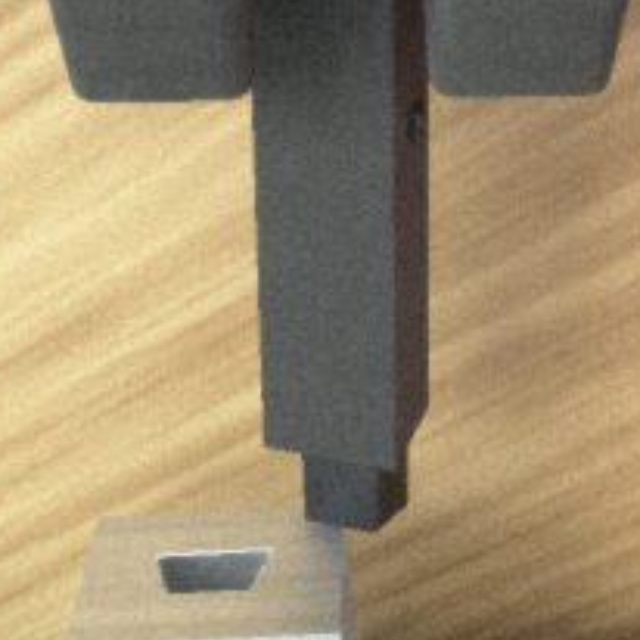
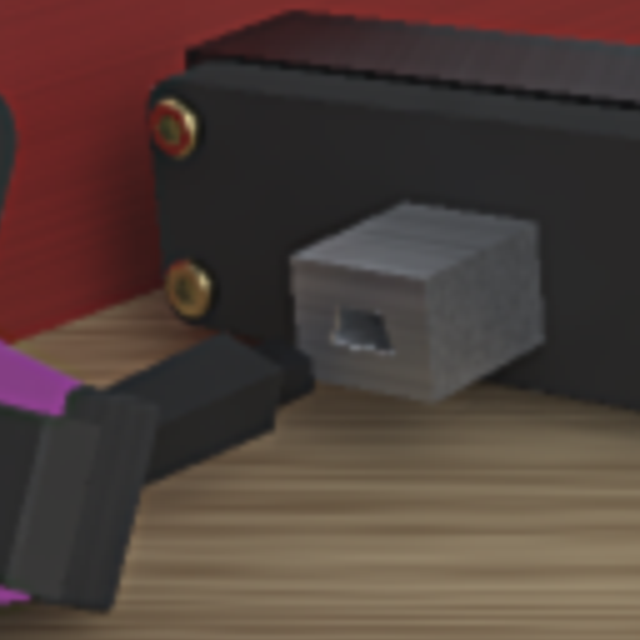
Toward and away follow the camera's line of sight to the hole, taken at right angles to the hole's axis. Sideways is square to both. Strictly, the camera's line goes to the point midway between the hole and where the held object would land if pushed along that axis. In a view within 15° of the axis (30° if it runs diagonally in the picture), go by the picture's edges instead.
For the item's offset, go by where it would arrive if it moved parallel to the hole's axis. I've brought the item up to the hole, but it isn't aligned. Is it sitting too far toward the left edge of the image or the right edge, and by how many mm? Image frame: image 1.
The right edge, 9.8 mm
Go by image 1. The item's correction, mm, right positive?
-9.8 mm
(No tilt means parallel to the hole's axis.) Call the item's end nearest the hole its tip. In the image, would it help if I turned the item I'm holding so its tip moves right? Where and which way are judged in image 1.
Yes
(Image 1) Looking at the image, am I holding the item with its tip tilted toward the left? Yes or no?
Yes
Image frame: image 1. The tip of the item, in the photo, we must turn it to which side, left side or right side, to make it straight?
right
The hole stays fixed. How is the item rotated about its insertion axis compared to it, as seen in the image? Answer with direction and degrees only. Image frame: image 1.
clockwise 17 degrees
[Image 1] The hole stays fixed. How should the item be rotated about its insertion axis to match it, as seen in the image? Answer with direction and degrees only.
counterclockwise 17 degrees
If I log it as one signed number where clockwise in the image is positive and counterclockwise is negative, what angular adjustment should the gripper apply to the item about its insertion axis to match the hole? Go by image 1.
-17°
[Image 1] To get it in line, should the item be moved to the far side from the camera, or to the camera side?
To the camera side, 3.4 mm.
